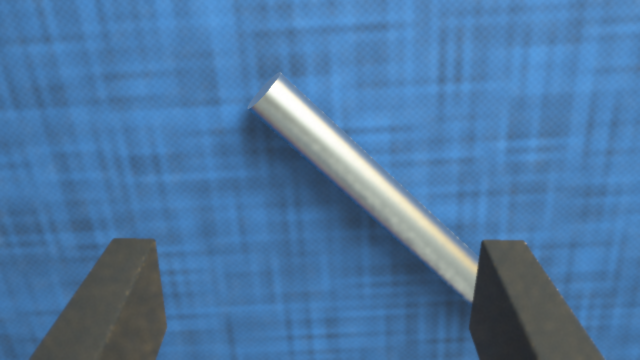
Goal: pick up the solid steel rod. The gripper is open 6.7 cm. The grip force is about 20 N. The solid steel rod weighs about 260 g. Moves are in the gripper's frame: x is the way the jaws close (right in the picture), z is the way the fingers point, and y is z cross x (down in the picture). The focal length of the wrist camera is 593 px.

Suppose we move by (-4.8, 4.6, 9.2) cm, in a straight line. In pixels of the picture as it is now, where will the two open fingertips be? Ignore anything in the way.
(108, 242) and (281, 243)

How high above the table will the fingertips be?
1.7 cm

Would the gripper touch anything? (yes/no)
no
